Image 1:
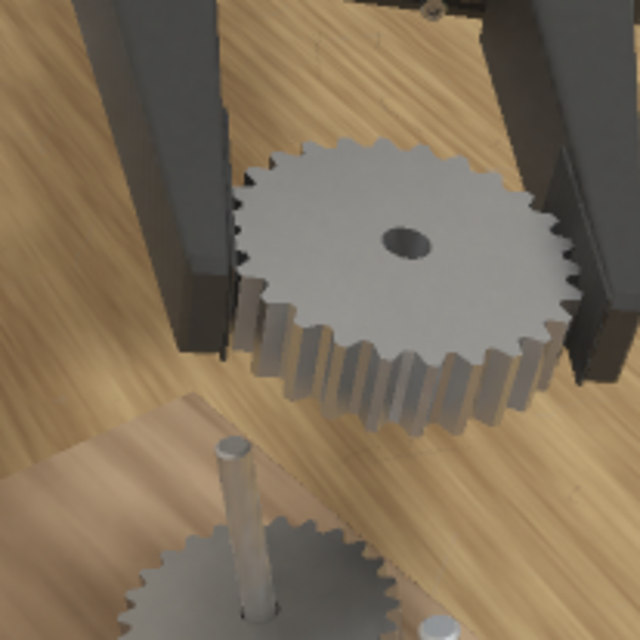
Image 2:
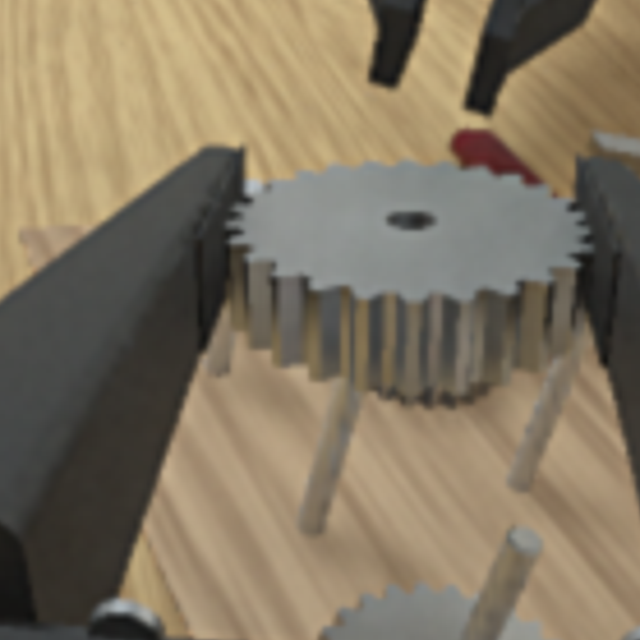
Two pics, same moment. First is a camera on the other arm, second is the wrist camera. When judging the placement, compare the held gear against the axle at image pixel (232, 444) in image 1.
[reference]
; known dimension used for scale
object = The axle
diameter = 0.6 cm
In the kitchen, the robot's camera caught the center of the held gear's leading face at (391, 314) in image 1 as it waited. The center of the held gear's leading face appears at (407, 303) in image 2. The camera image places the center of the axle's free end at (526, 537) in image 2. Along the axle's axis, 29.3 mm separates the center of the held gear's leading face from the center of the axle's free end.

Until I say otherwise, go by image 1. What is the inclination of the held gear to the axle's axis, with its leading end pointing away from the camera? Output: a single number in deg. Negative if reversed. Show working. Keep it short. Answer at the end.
Leading end at (391, 314)
10 mm back along its center line: (403, 259)
If it were straight, that would be at (387, 254)
The difference has a component of 3.9 px toward the camera
At about 3.9 px/mm, that's 3.9 / 3.9 = 1.0 mm
Its tail end leans asin(1.0 / 10) = 6° that way, so its leading end points away from the camera
Answer: 6

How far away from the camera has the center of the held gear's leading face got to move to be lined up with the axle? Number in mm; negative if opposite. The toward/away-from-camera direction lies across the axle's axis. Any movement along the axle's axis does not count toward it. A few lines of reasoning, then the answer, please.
Image 1: leading end at (391, 314), axle at (232, 444)
Image 2: leading end at (407, 303), axle at (526, 537)
Let g be the gap along the axis, d the offset away from image 1's camera, and s the offset to the right in image 1
s ≈ 26.3 mm
In image 1 it looks 15.3 mm out along the axis: 0.79 g + 0.62 d - 0.04 s = 15.3
In image 2 it looks 23.3 mm out along the axis: 0.76 g - 0.61 d - 0.21 s = 23.3
Solving: g = 29.2 mm, d = -10.9 mm
Answer: 10.9
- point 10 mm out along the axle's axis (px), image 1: (224, 395)
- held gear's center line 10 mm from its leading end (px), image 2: (410, 238)
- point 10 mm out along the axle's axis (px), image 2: (547, 490)
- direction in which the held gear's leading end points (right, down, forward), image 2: [0.00, 0.94, 0.34]
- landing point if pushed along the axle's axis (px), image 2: (361, 457)
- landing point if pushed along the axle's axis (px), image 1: (400, 470)

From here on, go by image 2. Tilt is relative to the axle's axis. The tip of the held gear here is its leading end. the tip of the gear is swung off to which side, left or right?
right

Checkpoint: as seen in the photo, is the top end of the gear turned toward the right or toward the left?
left

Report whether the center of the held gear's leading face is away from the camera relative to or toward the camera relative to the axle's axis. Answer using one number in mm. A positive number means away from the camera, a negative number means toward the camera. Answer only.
4.6
